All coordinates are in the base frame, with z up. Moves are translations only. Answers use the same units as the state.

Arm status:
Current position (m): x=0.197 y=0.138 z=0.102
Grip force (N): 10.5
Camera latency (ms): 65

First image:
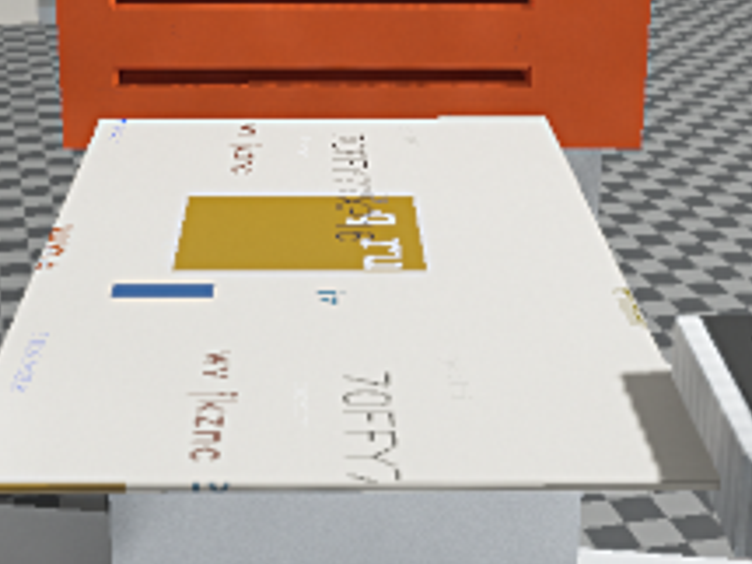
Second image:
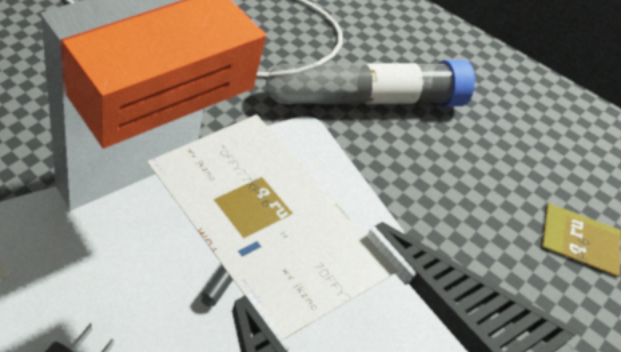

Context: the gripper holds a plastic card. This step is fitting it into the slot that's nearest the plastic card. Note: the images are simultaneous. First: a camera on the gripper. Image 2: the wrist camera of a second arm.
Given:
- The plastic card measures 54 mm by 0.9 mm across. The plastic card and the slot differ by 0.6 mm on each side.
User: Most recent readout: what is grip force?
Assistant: 10.5 N

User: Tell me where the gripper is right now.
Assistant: x=0.197 y=0.138 z=0.102
